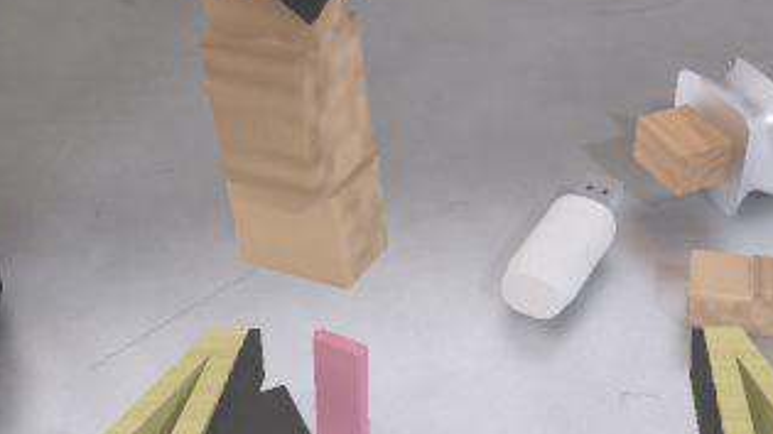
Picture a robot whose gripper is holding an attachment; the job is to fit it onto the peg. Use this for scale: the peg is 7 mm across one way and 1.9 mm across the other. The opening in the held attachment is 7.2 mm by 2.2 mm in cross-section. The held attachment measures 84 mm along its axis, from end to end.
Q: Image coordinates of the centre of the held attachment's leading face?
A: (315, 254)
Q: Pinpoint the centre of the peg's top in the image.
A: (339, 338)
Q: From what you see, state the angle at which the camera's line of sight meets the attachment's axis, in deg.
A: 54°
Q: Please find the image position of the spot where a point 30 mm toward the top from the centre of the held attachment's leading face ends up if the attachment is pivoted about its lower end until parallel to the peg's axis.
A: (306, 17)
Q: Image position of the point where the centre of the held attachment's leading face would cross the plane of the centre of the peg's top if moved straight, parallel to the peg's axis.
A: (318, 330)
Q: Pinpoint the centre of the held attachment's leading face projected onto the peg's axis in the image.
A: (337, 262)
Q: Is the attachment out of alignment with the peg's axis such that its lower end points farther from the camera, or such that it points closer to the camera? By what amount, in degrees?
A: closer, 2°
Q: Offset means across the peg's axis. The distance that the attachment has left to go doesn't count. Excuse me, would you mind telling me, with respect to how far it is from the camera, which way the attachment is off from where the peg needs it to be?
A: Too far from the camera
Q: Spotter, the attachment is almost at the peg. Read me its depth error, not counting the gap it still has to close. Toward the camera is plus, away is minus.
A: -1.7 mm
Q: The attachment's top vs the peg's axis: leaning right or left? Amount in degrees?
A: left, 5°
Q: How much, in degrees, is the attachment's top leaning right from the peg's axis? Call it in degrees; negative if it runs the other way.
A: -5
